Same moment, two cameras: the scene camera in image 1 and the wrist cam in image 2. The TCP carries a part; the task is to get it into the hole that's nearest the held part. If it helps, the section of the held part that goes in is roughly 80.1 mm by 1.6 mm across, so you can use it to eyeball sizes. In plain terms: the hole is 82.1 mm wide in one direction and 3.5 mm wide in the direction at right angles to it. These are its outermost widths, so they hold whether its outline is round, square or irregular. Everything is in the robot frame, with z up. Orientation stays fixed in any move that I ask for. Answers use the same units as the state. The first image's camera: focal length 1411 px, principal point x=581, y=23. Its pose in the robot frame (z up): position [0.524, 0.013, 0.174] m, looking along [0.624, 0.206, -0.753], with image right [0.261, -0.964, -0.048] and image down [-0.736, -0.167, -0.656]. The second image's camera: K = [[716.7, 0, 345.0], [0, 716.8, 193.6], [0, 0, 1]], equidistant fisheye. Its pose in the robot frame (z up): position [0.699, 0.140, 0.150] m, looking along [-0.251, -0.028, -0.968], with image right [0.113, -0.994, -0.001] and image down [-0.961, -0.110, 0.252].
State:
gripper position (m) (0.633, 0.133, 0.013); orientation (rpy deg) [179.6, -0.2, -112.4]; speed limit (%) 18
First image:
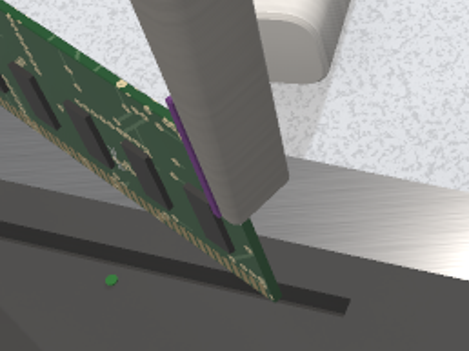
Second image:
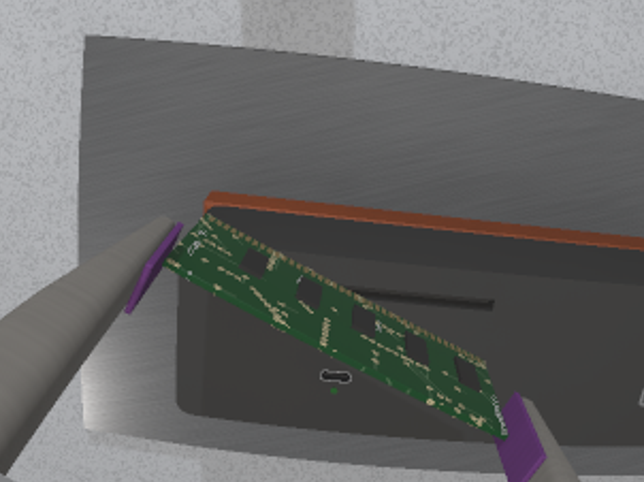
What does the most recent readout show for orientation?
[179.6, -0.2, -112.4]
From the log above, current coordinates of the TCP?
(0.633, 0.133, 0.013)
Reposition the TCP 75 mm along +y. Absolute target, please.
(0.633, 0.208, 0.013)
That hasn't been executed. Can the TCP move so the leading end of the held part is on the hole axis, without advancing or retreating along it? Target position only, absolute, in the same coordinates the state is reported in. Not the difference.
(0.627, 0.133, 0.013)
